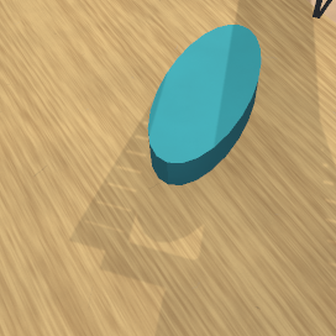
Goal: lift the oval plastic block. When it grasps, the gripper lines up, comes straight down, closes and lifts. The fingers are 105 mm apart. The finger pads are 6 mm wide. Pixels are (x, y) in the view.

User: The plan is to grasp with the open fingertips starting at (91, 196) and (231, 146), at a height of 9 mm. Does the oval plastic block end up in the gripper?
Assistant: No
